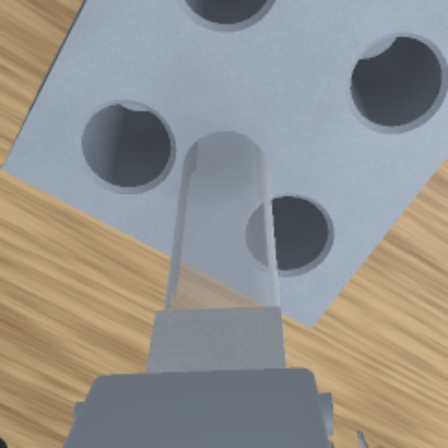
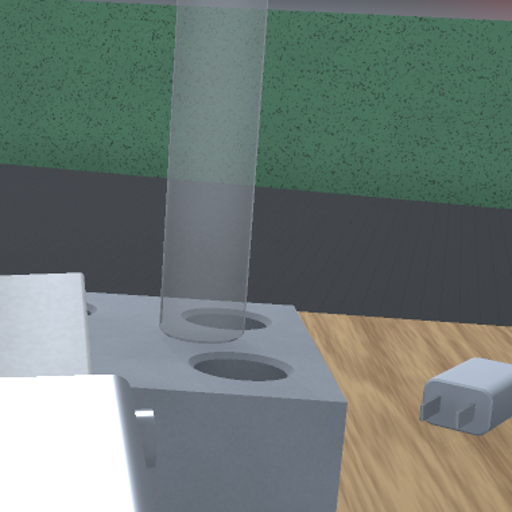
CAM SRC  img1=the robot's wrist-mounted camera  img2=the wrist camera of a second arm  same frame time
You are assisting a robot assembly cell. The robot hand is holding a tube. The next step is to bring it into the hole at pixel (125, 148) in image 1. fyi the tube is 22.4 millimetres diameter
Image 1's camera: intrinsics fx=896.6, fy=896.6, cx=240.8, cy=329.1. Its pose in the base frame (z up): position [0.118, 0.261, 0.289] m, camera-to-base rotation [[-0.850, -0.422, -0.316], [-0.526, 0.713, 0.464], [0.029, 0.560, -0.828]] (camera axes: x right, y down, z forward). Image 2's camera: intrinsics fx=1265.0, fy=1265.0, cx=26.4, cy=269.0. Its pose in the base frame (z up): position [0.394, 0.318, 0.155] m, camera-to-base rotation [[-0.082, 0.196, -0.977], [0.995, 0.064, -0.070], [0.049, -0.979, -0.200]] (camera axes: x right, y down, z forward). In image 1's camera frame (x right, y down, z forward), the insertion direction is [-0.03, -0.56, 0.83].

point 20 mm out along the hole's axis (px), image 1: (119, 181)
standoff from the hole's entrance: 1.6 mm
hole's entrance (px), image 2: (240, 365)
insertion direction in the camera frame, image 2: [-0.05, 0.98, 0.20]

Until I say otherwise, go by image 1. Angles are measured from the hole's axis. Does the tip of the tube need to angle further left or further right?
Further left
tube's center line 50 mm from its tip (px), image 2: (213, 145)
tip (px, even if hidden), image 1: (225, 171)

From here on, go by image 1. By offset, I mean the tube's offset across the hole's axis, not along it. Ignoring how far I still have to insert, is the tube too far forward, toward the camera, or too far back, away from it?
It's too far back.

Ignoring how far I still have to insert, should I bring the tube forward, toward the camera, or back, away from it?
I should bring it forward.

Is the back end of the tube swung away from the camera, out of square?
No

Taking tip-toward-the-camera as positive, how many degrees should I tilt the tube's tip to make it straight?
2 degrees
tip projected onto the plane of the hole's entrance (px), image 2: (200, 338)
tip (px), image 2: (201, 332)
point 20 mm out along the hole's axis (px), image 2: (247, 286)
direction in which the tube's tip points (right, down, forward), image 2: [-0.03, 0.97, 0.24]

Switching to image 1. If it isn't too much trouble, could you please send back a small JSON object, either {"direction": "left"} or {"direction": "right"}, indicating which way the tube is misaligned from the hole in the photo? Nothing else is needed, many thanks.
{"direction": "right"}
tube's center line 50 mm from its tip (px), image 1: (223, 261)
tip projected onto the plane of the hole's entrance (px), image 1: (225, 168)

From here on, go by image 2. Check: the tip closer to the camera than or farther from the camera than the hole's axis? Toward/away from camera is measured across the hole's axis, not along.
farther
